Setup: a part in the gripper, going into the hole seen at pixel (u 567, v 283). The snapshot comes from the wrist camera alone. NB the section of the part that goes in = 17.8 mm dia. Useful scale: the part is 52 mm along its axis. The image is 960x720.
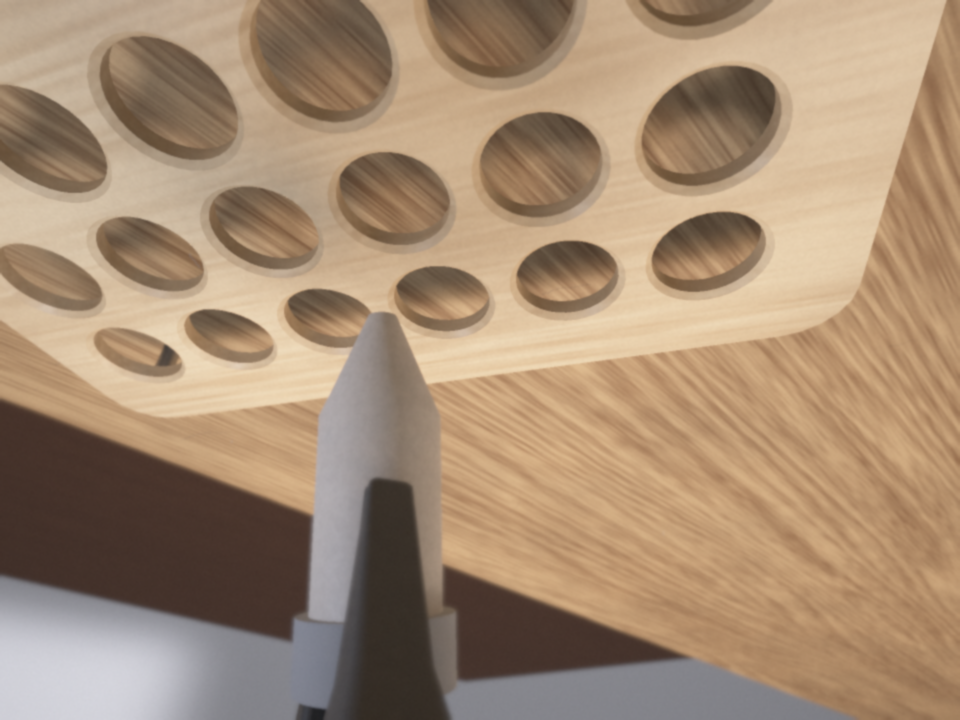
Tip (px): [382, 316]
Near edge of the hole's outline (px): [574, 244]
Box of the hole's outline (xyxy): [516, 245, 619, 316]
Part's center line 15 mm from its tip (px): [380, 411]
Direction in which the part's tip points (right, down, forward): [-0.02, -0.96, 0.29]
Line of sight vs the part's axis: 69°
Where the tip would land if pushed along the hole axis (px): [399, 226]
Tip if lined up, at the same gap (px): [573, 373]

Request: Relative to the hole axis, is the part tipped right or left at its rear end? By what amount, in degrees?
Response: 4° right

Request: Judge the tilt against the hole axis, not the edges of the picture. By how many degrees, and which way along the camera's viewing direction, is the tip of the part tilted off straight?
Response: 20° toward the camera

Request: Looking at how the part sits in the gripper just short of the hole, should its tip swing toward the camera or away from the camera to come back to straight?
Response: Its tip should swing 20° away from the camera.

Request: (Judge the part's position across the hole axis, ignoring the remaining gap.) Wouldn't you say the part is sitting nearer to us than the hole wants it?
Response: Yes

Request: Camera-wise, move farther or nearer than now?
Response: Farther
